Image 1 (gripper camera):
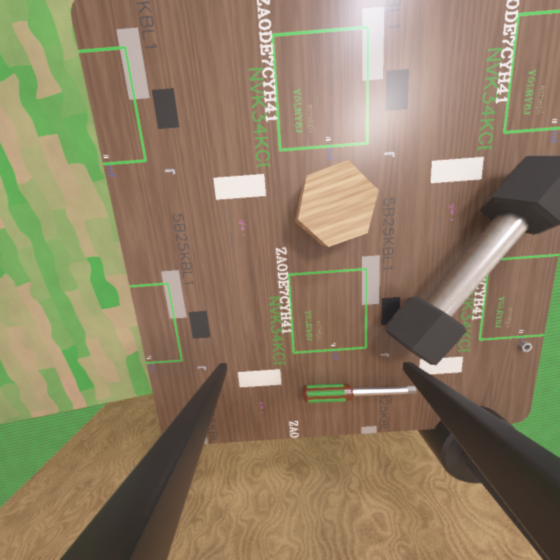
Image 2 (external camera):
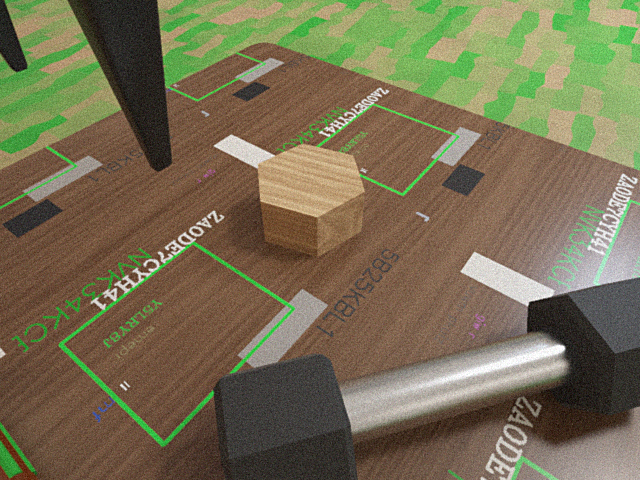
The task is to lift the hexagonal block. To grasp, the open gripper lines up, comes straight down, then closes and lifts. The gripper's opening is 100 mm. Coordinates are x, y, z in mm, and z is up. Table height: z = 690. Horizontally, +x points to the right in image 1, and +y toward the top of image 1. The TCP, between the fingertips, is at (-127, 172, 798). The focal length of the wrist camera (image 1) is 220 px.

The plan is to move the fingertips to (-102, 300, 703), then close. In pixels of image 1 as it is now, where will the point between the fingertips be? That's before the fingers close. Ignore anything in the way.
(330, 170)

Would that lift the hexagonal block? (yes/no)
no
